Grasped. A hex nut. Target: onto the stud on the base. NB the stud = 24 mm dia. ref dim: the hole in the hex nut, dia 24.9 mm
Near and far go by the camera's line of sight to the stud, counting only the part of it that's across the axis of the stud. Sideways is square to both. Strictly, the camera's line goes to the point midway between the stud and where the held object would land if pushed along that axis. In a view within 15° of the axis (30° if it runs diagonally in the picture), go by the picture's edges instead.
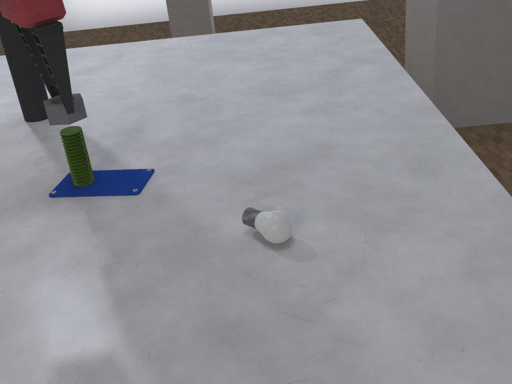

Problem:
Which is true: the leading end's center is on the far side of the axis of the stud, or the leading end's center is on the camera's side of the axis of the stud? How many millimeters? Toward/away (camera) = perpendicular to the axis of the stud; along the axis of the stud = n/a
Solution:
Hard to tell from this view: probably between 6.0 mm to the camera's side and 8.0 mm to the far side. A closer look or another angle would help.
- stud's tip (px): [70, 129]
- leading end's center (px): [67, 118]
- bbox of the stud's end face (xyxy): [60, 125, 81, 133]
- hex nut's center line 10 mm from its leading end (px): [65, 109]
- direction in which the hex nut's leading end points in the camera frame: [0.10, 0.89, 0.45]
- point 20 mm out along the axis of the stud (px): [66, 111]
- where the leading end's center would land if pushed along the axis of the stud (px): [70, 129]
